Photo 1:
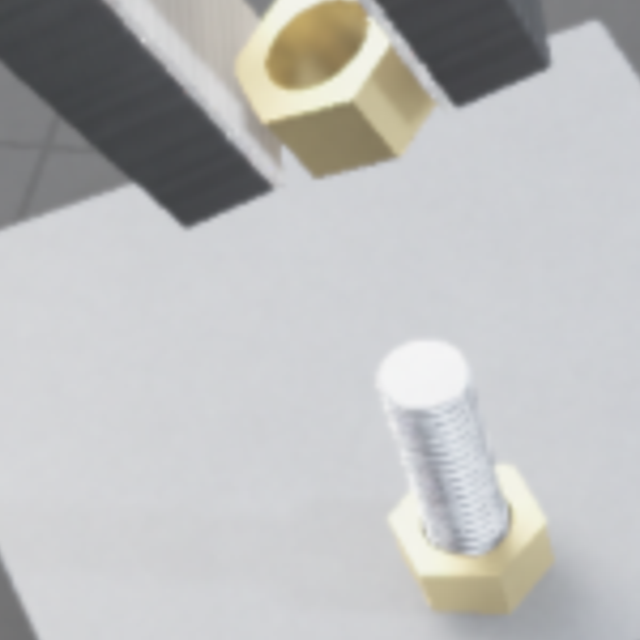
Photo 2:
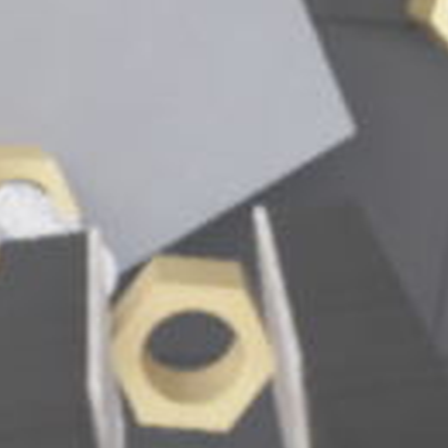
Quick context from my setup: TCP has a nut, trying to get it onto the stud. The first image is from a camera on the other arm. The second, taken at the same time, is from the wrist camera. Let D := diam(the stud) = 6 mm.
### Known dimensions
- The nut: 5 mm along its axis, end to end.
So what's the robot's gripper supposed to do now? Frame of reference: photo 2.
Tilt the nut's back end 20° right, pivoting on its leading end. Shift the nut 0.07 cm left and 0.32 cm down in the image. Then guide it straight on.
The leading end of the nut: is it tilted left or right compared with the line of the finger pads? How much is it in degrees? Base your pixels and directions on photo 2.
0°
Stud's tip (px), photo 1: (423, 373)
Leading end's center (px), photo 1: (369, 107)
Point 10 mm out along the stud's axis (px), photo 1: (390, 263)
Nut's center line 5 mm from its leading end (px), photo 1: (318, 45)
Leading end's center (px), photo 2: (188, 325)
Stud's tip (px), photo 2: (81, 278)
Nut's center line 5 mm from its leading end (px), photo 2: (192, 356)
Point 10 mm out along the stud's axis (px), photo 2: (129, 324)
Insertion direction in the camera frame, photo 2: [-0.40, -0.17, 0.90]
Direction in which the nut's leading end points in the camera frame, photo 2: [-0.05, -0.21, 0.98]
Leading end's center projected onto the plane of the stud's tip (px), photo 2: (89, 237)
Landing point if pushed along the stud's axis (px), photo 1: (434, 335)
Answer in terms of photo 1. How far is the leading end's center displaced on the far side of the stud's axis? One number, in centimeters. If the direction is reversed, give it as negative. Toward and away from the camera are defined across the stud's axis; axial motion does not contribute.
+0.29
